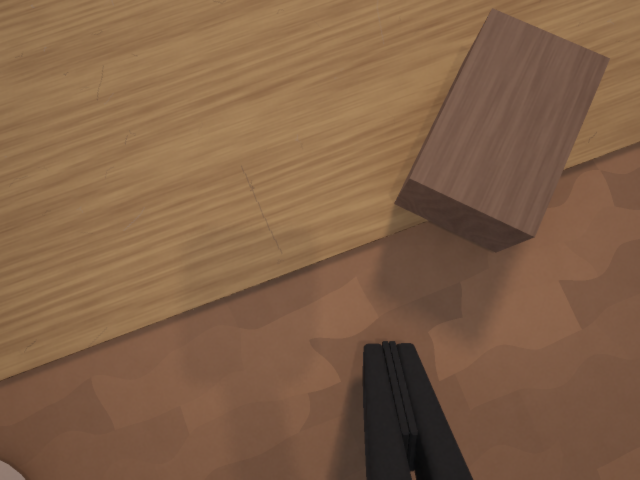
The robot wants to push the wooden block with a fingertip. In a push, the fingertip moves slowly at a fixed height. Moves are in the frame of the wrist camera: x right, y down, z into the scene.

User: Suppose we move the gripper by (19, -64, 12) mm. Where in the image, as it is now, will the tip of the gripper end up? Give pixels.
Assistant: (437, 168)

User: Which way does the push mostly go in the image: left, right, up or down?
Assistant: up

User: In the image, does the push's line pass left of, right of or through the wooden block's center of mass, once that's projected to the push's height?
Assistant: Left of it

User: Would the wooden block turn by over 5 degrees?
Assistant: Yes.

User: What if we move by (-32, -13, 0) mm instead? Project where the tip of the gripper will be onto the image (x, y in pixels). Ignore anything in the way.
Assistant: (290, 317)

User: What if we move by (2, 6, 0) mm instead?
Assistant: (393, 375)

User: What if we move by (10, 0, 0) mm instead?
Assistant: (416, 357)
